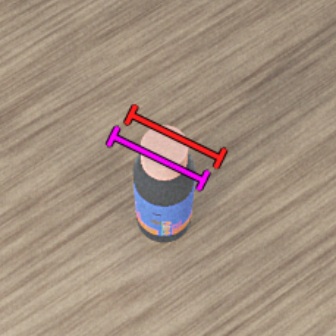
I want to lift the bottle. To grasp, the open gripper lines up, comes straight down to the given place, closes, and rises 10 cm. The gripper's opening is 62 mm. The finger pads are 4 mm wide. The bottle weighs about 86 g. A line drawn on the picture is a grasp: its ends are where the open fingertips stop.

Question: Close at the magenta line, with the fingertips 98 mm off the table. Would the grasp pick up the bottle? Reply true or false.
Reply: true
